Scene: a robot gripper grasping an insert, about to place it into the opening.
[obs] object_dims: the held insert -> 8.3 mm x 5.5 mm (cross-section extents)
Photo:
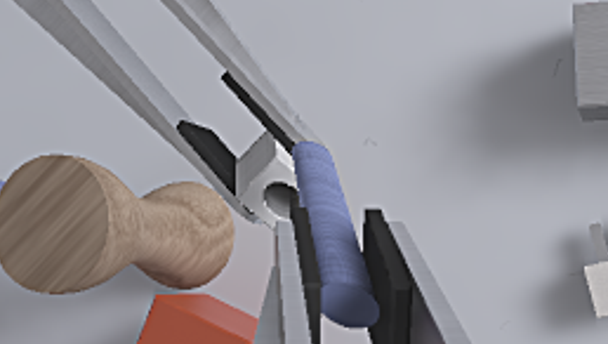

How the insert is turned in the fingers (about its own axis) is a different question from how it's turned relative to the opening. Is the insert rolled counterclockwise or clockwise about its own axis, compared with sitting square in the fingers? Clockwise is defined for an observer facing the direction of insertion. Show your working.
Across its tip, its midline runs from [292, 147] to [331, 165]
Square in the fingers, that would run from [290, 156] to [333, 156]
So it's rolled about 24° clockwise
Answer: clockwise
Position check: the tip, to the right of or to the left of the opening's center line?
right
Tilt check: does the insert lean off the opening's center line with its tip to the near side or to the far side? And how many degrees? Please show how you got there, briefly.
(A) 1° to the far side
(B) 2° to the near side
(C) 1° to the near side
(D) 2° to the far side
Tip at [312, 156]
50 mm back along its center line: [335, 253]
If it were straight, that would be at [340, 263]
The difference has a component of 11.0 px to the near side
At about 6.56 px/mm, that's 11.0 / 6.56 = 1.7 mm
Its tail end leans asin(1.7 / 50) = 2° that way, so its tip points to the far side
Answer: D
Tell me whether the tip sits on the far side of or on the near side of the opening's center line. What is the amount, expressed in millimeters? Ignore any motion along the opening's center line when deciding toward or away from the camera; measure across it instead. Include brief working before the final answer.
Tip at [312, 156], opening at [284, 201]
Gap along the axis ≈ 9.0 mm
Pushed straight in, it lands at [308, 142]
Its miss has a component of 52.7 px to the near side
Scale that way ≈ 4.71 px/mm
Offset = 52.7 / 4.71 = 11.2 mm
Answer: 11.2 mm to the near side
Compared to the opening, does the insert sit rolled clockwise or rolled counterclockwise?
counterclockwise
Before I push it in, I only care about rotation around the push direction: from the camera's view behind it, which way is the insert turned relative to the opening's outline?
Counterclockwise
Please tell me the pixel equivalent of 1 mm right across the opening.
4.9
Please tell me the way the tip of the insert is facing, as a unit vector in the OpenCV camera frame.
[0.00, -0.22, 0.98]
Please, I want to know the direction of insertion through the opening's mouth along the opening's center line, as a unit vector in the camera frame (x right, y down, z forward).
[-0.02, -0.25, 0.97]
